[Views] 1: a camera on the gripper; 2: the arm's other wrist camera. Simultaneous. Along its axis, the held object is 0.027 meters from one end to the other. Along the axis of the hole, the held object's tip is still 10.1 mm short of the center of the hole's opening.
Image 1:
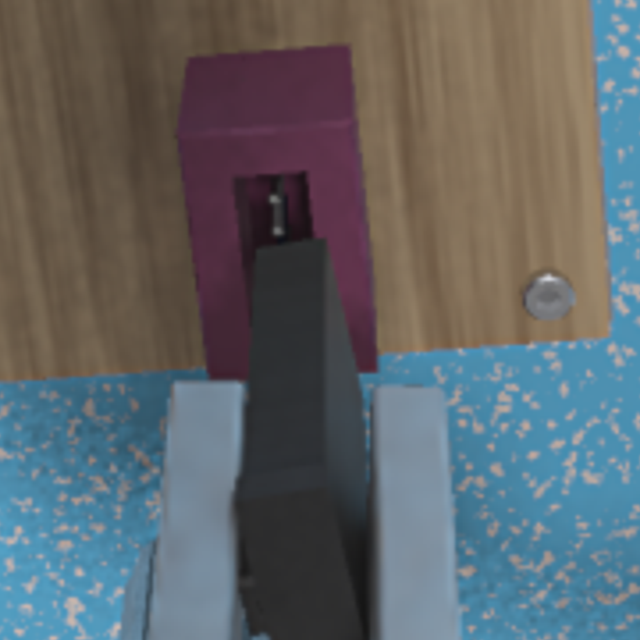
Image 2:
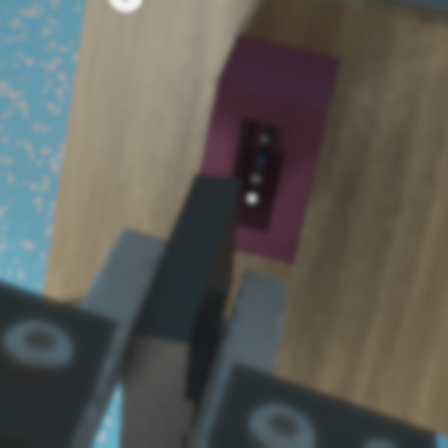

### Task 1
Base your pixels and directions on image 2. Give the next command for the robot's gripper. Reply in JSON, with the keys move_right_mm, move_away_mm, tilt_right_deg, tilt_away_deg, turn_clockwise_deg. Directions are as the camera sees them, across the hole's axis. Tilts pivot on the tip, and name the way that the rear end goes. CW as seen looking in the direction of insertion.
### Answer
{"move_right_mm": 2.7, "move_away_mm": -1.4, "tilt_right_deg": 0, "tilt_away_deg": 0, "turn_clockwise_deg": 6}

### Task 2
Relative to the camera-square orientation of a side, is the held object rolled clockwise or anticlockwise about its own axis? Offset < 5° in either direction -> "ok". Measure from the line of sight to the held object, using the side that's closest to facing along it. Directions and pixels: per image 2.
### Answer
Anticlockwise

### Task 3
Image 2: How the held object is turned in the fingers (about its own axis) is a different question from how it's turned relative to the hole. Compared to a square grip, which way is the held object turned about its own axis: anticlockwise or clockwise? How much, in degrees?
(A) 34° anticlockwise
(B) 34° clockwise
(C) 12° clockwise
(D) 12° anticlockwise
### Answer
D
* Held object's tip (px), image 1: [310, 324]
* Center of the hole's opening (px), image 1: [279, 257]
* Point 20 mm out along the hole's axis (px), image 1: [272, 430]
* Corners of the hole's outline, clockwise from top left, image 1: [231, 176], [307, 171], [325, 336], [251, 342]
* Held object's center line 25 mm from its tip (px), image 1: [307, 582]
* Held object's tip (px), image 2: [214, 229]
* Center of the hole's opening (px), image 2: [255, 176]
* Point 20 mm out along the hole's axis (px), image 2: [221, 285]
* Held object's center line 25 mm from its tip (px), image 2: [155, 398]
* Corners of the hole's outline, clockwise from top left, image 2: [242, 116], [291, 128], [268, 233], [221, 221]
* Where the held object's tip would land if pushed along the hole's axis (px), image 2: [232, 177]
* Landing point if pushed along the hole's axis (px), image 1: [311, 243]
